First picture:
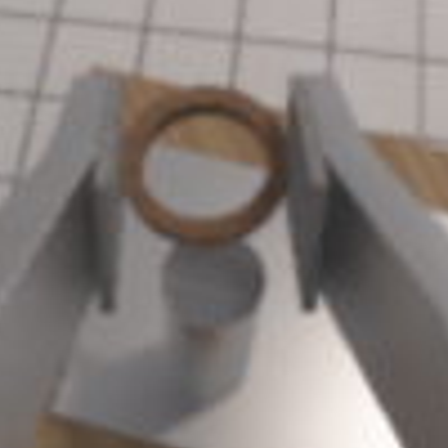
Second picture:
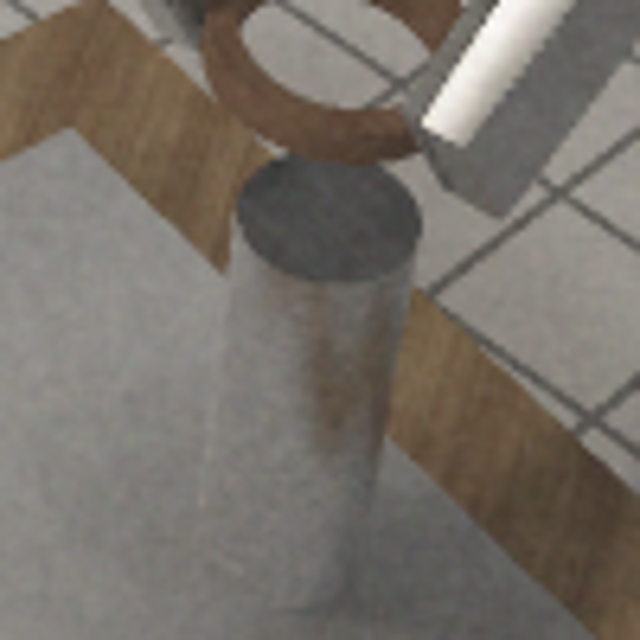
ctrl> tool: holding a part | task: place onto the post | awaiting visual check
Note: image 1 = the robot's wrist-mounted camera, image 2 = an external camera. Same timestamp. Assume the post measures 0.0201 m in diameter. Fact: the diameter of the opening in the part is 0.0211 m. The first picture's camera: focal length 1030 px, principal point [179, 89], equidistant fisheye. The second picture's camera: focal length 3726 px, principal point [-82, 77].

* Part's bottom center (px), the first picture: [205, 171]
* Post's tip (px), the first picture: [213, 278]
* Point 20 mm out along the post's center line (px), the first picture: [216, 235]
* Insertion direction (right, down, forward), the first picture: [0.00, 0.53, 0.85]
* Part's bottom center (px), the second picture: [334, 67]
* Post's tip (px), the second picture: [328, 216]
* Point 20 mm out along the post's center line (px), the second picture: [348, 84]
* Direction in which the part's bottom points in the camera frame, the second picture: [-0.11, 0.69, 0.71]
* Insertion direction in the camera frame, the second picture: [-0.03, 0.71, 0.70]
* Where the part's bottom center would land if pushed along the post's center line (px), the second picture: [305, 263]
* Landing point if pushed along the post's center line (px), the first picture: [202, 242]
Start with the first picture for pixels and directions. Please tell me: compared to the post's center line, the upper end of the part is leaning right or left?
Left
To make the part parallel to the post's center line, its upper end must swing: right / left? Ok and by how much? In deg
Right, 4.4°
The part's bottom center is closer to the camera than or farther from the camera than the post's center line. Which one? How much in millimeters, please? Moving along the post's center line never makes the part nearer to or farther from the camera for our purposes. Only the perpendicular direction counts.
Farther, 7.2 mm
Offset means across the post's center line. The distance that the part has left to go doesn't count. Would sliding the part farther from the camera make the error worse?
Yes
